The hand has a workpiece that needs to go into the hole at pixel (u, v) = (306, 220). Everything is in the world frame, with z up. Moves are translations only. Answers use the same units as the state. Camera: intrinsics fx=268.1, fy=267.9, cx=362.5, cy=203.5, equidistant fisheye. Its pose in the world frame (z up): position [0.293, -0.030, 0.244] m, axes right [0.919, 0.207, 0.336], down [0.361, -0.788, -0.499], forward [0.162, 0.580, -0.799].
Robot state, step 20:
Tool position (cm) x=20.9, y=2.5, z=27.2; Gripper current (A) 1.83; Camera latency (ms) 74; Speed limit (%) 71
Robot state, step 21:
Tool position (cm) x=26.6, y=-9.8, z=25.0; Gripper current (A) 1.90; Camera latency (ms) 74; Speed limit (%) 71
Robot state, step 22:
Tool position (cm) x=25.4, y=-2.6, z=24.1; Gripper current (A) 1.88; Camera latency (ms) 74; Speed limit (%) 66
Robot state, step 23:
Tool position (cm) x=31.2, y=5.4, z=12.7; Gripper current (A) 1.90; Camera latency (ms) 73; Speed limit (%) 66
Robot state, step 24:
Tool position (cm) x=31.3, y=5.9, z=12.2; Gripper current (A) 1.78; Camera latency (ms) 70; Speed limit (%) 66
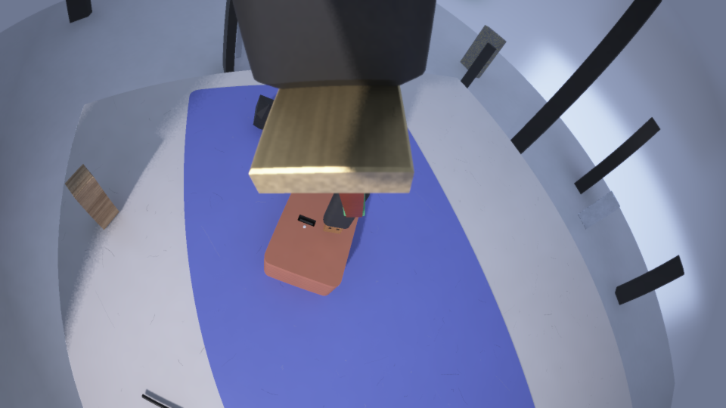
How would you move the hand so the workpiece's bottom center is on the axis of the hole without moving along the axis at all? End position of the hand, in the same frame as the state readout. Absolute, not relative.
x=29.5, y=6.2, z=12.2

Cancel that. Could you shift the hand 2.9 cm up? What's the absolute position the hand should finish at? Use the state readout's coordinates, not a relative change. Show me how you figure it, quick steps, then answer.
Now at x=31.3, y=5.9, z=12.2
Move by x=0.0, y=0.0, z=2.9
x: 31.3 + 0.0 = 31.3
y: 5.9 + 0.0 = 5.9
z: 12.2 + 2.9 = 15.1
So: x=31.3, y=5.9, z=15.1

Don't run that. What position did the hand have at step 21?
x=26.6, y=-9.8, z=25.0
